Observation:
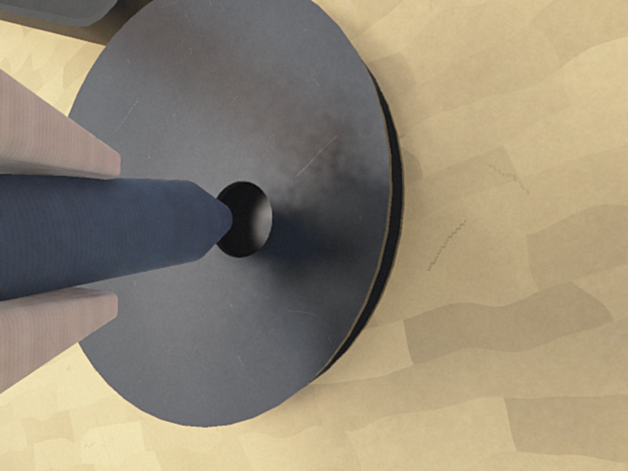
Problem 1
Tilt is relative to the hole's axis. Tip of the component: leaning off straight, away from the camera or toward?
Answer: Toward
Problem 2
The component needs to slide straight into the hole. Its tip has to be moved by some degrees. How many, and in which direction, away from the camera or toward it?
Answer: 3.0 degrees, away from the camera.
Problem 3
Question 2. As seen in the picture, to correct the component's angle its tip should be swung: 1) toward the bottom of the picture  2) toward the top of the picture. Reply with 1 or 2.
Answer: 1
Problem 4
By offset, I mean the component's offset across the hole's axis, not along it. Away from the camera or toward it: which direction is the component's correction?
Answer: Toward the camera.
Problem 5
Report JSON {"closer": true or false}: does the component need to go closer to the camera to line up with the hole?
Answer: {"closer": true}
